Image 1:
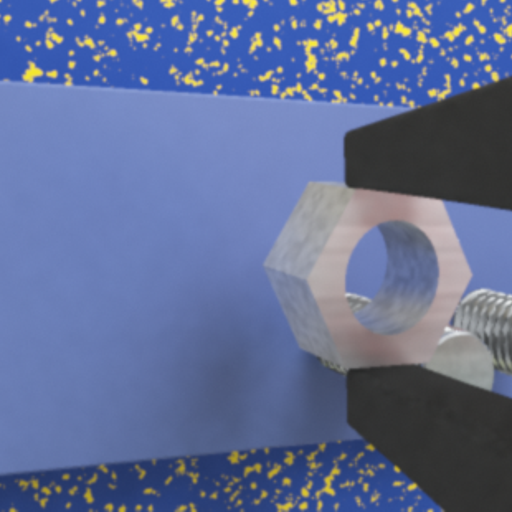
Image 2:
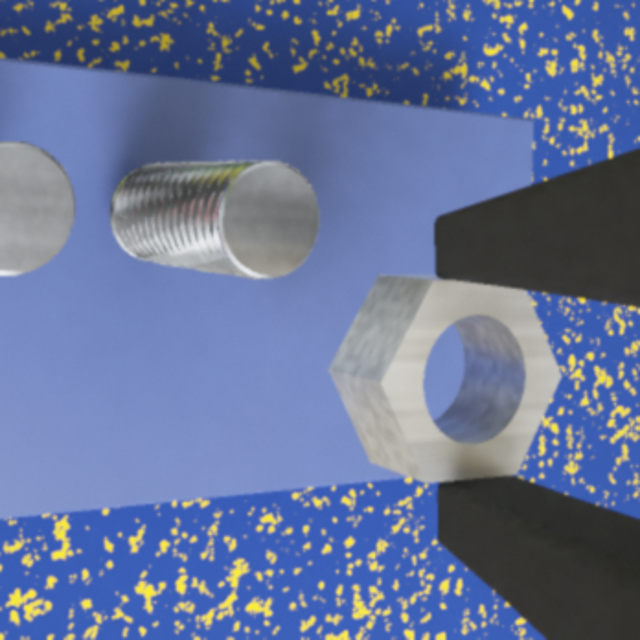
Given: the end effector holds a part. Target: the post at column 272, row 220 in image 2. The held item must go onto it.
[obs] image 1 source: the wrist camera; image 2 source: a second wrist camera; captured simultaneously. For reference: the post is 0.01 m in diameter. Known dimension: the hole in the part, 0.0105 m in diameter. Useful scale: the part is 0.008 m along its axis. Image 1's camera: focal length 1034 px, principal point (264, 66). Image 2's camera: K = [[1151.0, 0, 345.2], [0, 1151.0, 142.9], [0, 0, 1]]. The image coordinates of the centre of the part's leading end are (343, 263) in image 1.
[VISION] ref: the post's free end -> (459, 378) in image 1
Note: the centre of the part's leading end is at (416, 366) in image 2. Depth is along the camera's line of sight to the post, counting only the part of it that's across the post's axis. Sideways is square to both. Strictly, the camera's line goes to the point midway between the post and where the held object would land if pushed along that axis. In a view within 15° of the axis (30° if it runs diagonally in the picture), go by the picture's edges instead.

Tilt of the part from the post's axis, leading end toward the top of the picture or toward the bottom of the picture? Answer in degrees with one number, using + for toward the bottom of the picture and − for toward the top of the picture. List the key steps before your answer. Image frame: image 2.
Leading end at (416, 366)
10 mm back along its center line: (487, 381)
If it were straight, that would be at (490, 383)
The difference has a component of 0.8 px toward the top of the picture
At about 12.56 px/mm, that's 0.8 / 12.56 = 0.1 mm
Its back end leans asin(0.1 / 10) = 1° that way, so its leading end points toward the bottom of the picture
Final answer: 1
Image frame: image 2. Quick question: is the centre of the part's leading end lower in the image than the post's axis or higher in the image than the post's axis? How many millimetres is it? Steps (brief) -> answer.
Leading end at (416, 366), post at (272, 220)
Gap along the axis ≈ 0.5 mm
Pushed straight on, it lands at (413, 365)
Its miss has a component of 121.3 px toward the bottom of the picture
Scale that way ≈ 11.81 px/mm
Offset = 121.3 / 11.81 = 10.3 mm
Final answer: Lower, 10.3 mm
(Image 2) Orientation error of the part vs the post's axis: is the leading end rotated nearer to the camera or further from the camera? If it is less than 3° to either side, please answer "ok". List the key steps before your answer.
Leading end at (416, 366)
10 mm back along its center line: (487, 381)
If it were straight, that would be at (490, 383)
The difference has a component of 3.3 px nearer to the camera
At about 9.45 px/mm, that's 3.3 / 9.45 = 0.3 mm
Its back end leans asin(0.3 / 10) = 2° that way, so its leading end points further from the camera
Final answer: ok
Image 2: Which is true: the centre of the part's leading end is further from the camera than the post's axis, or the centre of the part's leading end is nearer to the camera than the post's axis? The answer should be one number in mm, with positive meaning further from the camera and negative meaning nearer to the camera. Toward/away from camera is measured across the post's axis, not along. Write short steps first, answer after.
Image 2: leading end at (416, 366), post at (272, 220)
Image 1: leading end at (343, 263), post at (459, 378)
Let g be the gap along the axis, d the offset away from image 2's camera, and s the offset downward in image 2
s ≈ 10.3 mm
In image 2 it looks 13.6 mm out along the axis: 0.49 g + 0.87 d - 0.1 s = 13.6
In image 1 it looks -14.0 mm out along the axis: 0.63 g - 0.75 d - 0.18 s = -14.0
Solving: g = 0.4 mm, d = 16.6 mm
Final answer: 16.6
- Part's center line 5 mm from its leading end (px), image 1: (371, 271)
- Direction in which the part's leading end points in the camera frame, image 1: [-0.47, 0.01, 0.88]
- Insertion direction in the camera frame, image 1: [-0.44, 0.03, 0.90]
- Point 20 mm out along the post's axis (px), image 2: (417, 229)
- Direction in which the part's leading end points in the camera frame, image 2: [-0.52, 0.04, 0.86]
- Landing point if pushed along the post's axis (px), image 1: (340, 262)
